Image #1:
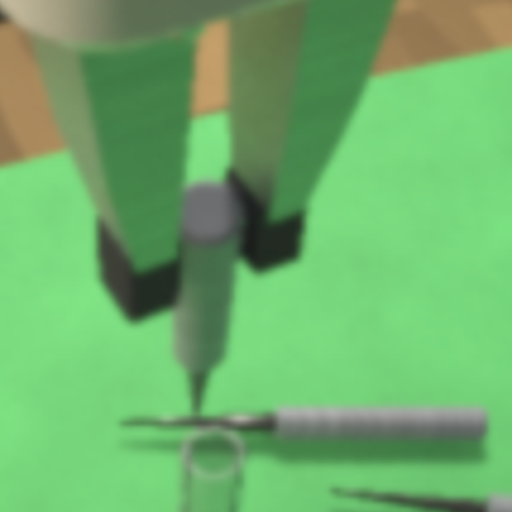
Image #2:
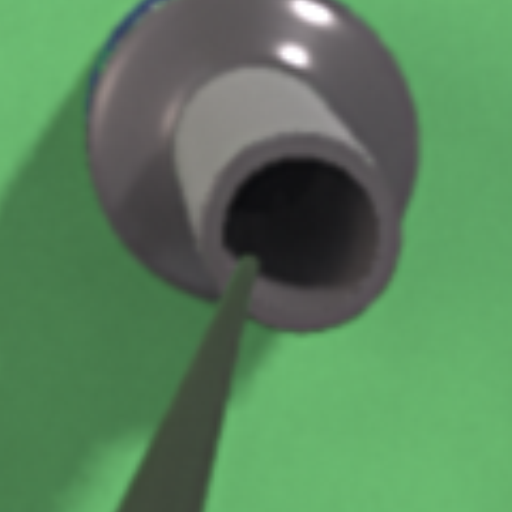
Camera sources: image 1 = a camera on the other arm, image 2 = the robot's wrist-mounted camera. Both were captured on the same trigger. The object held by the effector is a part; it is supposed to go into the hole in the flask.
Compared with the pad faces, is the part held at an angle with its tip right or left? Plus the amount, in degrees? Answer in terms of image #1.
Right, 11 degrees
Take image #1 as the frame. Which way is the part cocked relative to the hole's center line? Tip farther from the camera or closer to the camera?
Farther
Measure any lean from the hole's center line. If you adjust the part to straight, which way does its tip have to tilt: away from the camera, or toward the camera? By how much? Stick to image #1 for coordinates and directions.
Toward the camera, 22 degrees
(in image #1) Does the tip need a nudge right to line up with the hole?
Yes
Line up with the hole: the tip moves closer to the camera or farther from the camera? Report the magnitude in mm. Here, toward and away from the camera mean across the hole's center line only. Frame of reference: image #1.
Farther, 3 mm
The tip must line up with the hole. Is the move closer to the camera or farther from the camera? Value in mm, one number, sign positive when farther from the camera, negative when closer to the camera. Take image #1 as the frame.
3
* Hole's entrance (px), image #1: (213, 452)
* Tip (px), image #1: (196, 412)
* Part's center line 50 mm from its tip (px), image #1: (199, 346)
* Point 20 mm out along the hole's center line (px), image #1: (217, 401)
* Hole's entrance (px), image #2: (300, 233)
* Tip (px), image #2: (249, 263)
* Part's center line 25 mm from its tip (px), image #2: (182, 451)
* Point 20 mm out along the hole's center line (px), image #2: (326, 281)
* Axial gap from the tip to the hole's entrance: 19 mm
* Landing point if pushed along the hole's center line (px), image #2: (232, 221)
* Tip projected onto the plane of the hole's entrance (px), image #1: (193, 459)
